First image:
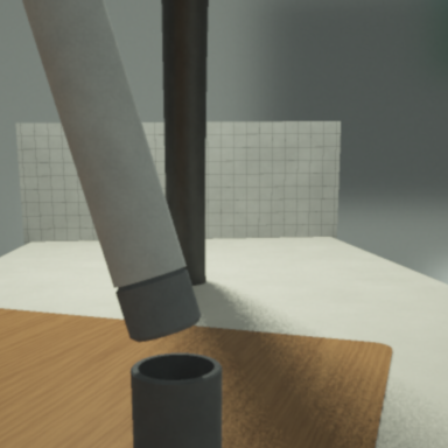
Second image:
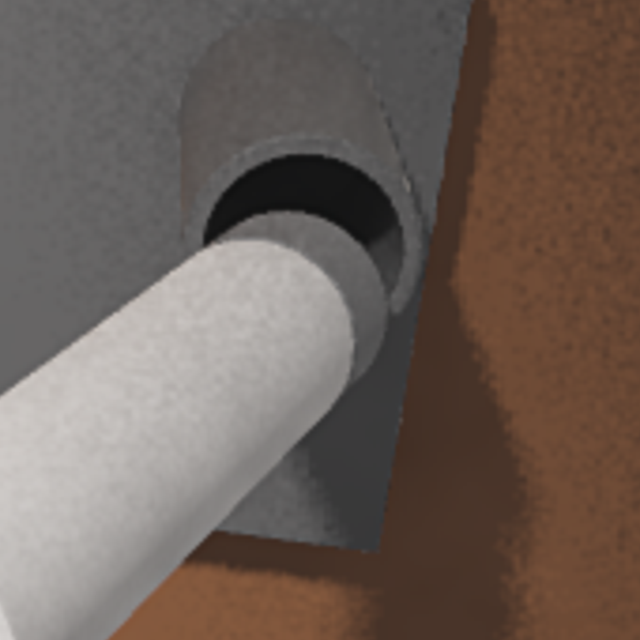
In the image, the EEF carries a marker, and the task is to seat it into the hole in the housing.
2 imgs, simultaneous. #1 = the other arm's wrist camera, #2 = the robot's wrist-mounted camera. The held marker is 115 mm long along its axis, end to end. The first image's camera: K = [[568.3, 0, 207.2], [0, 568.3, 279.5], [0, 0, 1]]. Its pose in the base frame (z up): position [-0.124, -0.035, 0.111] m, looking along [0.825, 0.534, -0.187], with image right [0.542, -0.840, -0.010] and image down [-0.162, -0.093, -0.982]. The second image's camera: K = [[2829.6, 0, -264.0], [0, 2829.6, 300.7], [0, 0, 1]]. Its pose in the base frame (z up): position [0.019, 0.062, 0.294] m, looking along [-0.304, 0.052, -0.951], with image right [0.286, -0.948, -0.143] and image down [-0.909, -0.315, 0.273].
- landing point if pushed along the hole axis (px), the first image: [168, 369]
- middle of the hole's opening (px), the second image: [302, 250]
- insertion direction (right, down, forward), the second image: [0.14, -0.27, 0.95]
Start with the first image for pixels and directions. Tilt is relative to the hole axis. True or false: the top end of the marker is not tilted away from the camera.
False
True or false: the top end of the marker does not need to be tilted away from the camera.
True
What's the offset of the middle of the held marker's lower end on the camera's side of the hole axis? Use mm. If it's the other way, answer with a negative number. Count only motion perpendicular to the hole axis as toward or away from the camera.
1.7
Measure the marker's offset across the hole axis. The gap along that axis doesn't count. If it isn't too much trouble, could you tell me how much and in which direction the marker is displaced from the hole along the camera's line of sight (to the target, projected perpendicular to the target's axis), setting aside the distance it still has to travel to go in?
1.7 mm toward the camera
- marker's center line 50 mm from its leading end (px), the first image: [90, 88]
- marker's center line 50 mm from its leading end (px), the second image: [81, 488]
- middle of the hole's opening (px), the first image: [176, 366]
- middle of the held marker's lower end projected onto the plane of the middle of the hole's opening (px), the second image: [288, 276]
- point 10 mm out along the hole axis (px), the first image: [175, 319]
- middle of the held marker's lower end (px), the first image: [167, 331]
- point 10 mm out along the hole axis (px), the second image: [308, 283]
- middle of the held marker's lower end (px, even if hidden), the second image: [293, 304]
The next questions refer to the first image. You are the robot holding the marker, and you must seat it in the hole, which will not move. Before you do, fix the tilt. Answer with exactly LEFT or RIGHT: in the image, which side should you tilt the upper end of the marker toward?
RIGHT
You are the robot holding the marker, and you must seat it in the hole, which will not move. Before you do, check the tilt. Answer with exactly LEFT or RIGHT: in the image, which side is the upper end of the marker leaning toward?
LEFT
